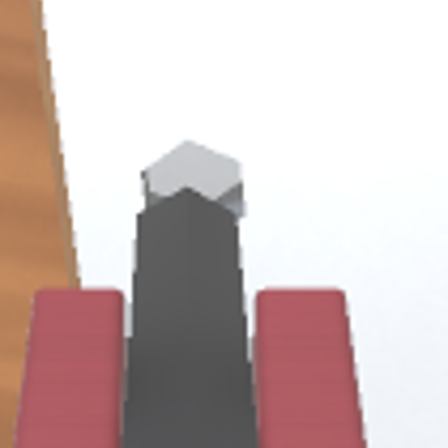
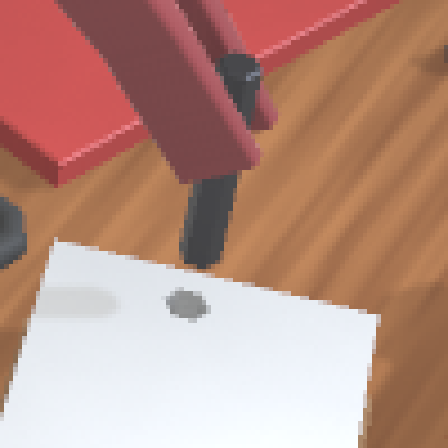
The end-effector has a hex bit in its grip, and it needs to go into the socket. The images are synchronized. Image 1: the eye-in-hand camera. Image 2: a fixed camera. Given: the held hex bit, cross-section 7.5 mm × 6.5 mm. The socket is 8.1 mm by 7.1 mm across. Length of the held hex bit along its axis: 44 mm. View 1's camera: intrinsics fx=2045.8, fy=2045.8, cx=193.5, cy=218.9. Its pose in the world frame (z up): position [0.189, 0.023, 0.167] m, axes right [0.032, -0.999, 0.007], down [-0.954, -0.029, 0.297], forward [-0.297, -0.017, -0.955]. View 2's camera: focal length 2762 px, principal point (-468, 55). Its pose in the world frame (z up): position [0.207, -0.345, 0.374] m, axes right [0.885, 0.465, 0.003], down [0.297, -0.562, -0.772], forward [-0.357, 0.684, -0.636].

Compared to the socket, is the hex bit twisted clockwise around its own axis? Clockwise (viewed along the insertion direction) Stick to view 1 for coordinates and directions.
yes
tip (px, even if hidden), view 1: (186, 239)
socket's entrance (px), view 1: (193, 193)
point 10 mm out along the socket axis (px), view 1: (194, 236)
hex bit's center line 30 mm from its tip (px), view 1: (189, 416)
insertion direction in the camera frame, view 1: [-0.01, -0.30, 0.95]
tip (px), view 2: (199, 256)
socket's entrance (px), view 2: (186, 304)
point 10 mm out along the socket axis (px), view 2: (195, 264)
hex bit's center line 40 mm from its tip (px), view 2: (236, 82)
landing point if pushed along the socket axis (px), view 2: (189, 303)
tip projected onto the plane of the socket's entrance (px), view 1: (186, 189)
